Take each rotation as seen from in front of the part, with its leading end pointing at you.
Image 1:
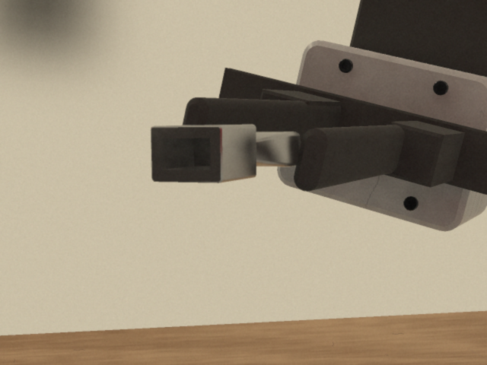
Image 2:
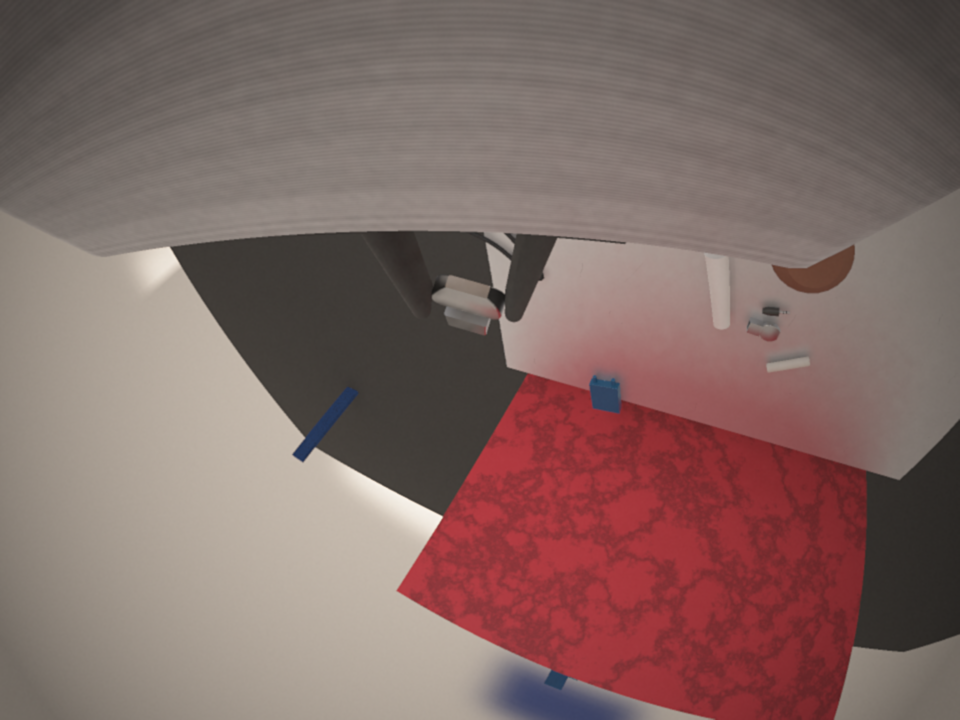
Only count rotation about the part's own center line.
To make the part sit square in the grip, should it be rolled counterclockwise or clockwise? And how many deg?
clockwise, 14°

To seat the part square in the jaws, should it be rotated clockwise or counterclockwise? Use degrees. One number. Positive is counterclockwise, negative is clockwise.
-14

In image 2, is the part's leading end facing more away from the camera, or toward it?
away
